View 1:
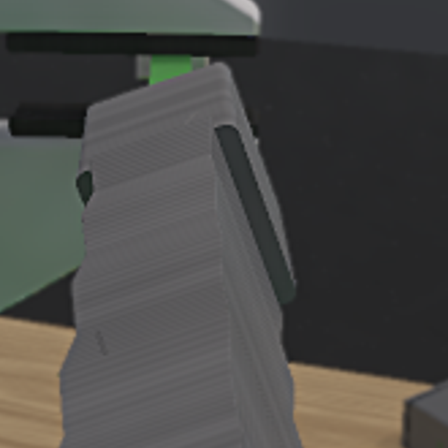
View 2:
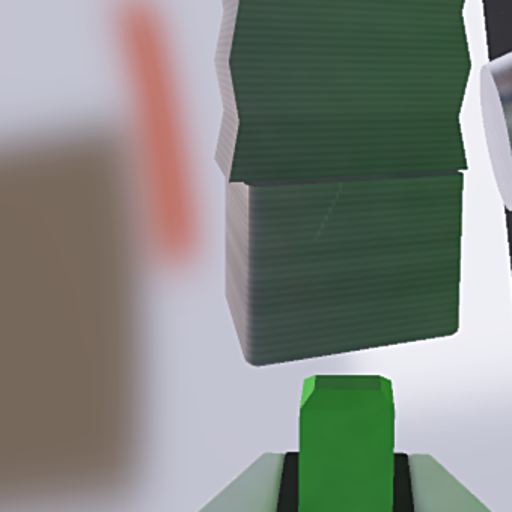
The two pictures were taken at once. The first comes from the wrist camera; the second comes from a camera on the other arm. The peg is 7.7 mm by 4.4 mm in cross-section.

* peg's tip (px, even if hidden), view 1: (169, 147)
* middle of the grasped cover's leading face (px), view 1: (185, 162)
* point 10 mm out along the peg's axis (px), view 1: (168, 200)
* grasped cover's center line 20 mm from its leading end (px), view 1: (190, 290)
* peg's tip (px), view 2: (347, 382)
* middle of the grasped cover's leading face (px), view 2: (335, 313)
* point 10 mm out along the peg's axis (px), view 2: (349, 267)
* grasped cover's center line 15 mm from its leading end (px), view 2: (337, 140)
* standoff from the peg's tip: 5 mm
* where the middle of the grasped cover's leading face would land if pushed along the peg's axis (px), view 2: (334, 372)
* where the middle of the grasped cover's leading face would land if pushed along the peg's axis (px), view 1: (185, 136)
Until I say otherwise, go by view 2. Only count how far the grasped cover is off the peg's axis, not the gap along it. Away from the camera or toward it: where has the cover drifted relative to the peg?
Away from it
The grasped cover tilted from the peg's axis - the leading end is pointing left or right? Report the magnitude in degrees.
0°
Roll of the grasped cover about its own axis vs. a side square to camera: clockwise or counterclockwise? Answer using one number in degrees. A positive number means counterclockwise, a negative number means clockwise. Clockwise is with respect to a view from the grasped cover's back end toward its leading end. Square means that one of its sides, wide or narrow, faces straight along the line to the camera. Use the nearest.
17
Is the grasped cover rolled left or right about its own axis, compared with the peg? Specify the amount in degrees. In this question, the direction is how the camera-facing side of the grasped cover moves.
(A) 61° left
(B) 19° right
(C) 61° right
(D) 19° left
B
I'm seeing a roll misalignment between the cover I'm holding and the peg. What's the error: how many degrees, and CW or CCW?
19° CCW
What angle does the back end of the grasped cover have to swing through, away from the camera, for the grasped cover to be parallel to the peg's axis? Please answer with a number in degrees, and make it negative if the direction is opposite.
-1
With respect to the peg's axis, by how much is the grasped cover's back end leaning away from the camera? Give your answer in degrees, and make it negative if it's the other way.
1
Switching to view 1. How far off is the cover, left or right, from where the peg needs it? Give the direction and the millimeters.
1 mm right
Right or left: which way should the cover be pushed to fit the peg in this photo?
It should be pushed to the left.
